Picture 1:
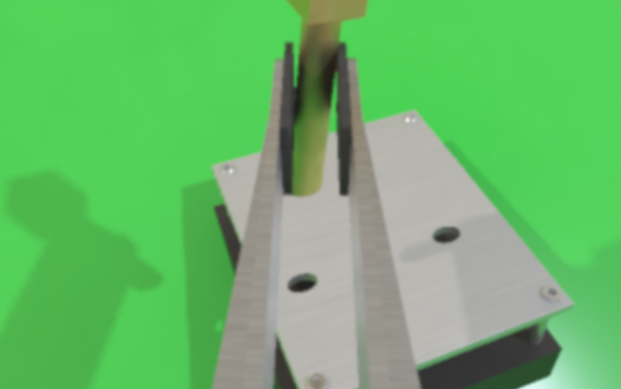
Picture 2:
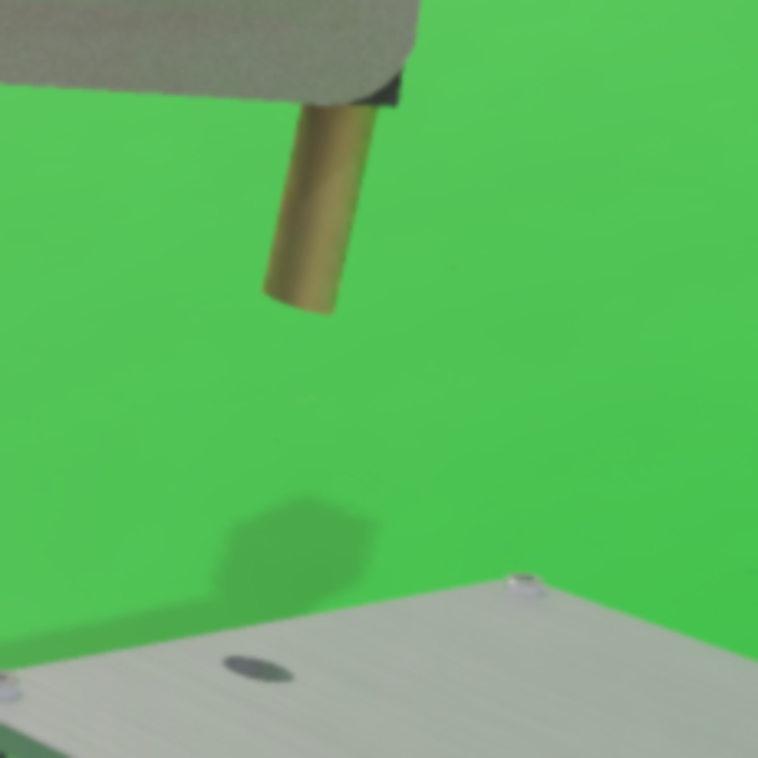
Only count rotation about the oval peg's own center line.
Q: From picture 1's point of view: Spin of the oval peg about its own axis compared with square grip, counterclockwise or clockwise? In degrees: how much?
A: 25.0° counterclockwise
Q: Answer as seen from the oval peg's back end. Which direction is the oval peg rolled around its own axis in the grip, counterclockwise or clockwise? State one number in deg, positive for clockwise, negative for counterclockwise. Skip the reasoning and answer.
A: -25.0
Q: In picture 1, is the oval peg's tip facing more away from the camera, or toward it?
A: Away
